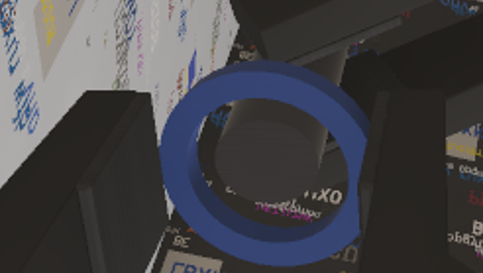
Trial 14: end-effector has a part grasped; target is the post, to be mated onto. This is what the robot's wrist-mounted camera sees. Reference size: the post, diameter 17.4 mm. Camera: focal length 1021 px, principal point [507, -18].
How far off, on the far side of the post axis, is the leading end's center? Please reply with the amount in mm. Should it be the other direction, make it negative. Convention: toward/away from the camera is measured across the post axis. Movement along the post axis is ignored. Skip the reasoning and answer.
-9.0

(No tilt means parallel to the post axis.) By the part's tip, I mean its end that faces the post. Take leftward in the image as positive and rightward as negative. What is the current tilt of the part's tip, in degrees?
-8°

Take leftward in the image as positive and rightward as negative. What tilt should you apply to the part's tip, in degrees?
8°

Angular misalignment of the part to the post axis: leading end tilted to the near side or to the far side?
Far side

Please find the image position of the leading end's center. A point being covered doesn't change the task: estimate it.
[275, 158]

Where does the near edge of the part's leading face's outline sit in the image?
[305, 67]

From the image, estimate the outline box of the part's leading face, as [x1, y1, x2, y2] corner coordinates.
[169, 59, 382, 250]

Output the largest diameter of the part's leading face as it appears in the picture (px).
219 px

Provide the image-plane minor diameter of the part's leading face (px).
183 px

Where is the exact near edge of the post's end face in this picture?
[279, 122]

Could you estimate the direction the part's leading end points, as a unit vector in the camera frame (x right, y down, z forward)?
[0.09, -0.35, 0.93]

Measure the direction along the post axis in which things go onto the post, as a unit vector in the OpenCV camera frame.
[-0.01, -0.46, 0.89]

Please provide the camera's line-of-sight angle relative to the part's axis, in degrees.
35°

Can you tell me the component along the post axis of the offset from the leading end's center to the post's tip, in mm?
9.6 mm

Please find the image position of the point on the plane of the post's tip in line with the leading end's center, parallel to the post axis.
[286, 122]
